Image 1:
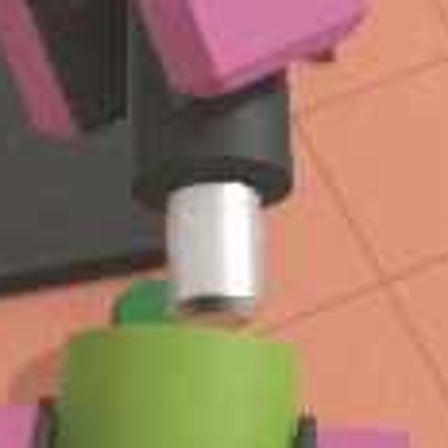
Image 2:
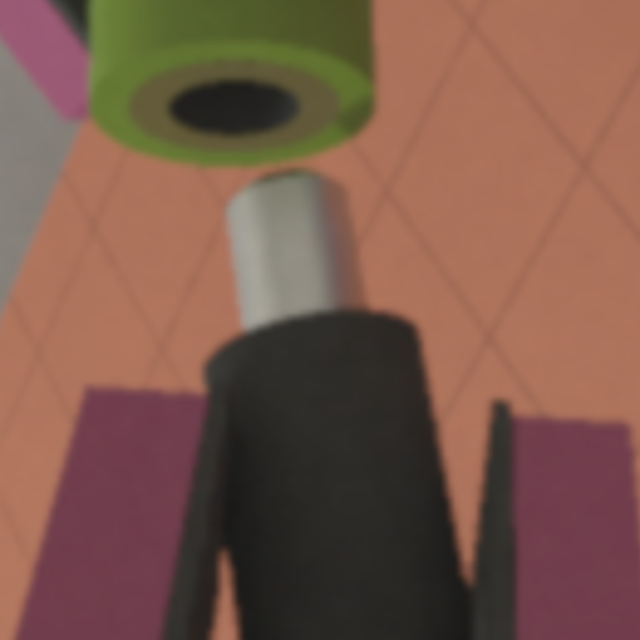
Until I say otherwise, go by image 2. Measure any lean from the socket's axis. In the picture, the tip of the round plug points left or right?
left
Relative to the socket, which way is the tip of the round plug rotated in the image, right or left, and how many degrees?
Left, 7 degrees
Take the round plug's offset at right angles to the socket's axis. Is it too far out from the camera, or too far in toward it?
Too far out from the camera, 5.9 mm.
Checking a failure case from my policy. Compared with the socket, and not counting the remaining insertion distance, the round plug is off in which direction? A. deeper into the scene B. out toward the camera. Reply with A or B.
A
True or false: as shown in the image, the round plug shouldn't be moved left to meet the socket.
False
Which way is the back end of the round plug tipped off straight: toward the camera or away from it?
The back end is tipped toward the camera.
